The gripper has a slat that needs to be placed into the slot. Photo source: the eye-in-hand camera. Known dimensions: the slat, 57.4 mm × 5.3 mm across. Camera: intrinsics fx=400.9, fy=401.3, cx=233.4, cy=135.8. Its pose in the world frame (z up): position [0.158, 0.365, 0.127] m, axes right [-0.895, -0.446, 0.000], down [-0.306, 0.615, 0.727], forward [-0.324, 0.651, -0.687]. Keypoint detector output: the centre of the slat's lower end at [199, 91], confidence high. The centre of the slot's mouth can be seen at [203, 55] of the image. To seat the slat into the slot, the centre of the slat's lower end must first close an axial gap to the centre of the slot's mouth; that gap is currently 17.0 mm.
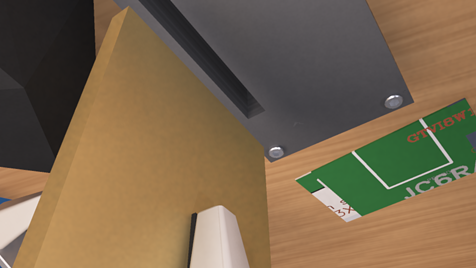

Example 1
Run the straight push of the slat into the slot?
Yes. It's lined up and straight, so guide it straight in.
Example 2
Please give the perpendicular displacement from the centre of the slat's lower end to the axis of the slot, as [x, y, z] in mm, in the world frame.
[-0.4, 0.2, 0.0]
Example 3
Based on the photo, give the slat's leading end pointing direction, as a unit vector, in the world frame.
[0.00, -0.01, -1.00]
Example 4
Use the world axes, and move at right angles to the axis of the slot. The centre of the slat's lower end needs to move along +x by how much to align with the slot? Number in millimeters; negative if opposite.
-0.4
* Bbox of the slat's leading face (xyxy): [112, 5, 263, 153]
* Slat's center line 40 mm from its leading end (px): [186, 222]
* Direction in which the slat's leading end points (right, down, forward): [0.00, -0.73, 0.68]
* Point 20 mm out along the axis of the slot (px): [200, 100]
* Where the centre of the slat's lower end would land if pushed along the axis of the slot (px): [202, 54]
